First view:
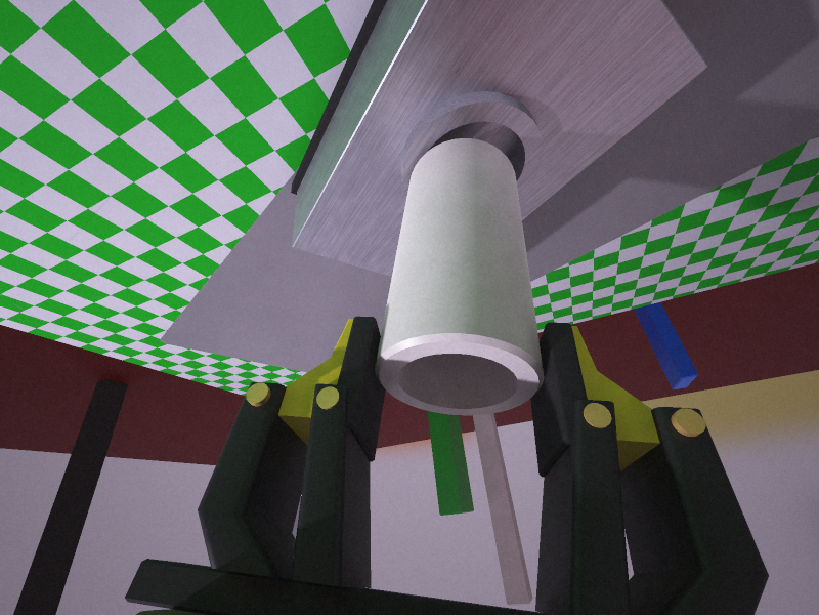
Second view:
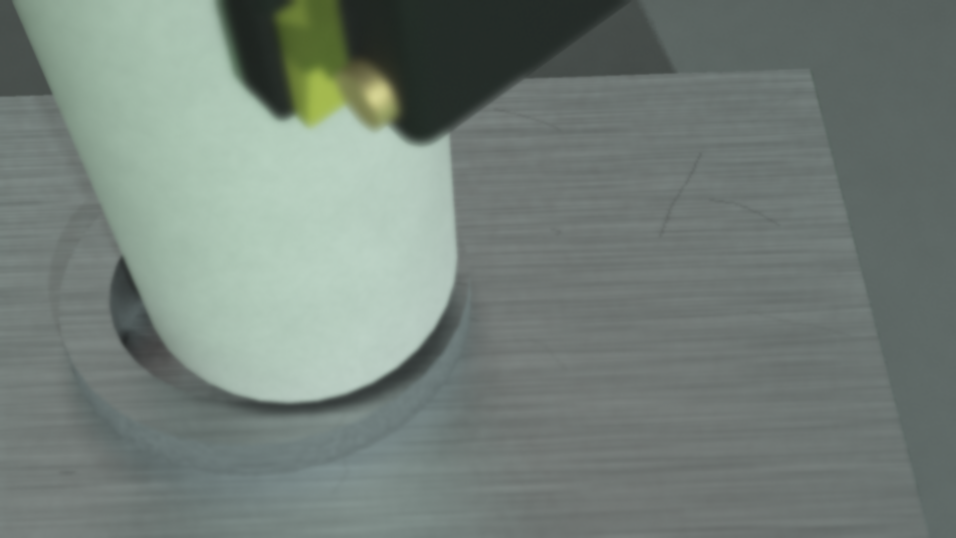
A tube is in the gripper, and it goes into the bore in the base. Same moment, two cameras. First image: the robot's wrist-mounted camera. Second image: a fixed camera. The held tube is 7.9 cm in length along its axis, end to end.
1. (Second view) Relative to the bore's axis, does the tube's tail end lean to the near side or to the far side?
near side
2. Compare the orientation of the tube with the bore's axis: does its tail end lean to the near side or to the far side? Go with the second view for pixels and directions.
near side
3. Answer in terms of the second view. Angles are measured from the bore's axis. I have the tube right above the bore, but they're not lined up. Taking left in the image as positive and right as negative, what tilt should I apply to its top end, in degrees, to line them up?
-3°
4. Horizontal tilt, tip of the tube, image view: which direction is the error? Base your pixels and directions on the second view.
Right
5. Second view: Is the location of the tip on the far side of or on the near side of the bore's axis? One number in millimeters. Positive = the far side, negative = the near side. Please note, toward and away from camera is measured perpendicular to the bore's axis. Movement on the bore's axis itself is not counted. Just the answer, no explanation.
-2.7
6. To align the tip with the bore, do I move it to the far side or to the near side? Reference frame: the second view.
far side
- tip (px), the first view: (461,190)
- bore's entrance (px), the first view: (471,172)
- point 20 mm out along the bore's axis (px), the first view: (482,210)
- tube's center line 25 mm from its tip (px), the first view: (460,234)
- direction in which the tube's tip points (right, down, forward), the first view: [0.11, -0.78, 0.62]
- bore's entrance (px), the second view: (265,279)
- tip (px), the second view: (299,257)
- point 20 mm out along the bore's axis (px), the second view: (245,165)
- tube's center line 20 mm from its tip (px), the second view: (278,171)
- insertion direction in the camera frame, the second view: [0.02, 0.68, 0.73]
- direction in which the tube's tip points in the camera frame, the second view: [0.02, 0.48, 0.88]
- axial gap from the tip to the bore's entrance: 5.9 mm
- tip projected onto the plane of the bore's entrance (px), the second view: (303,289)
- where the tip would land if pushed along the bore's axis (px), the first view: (459,179)
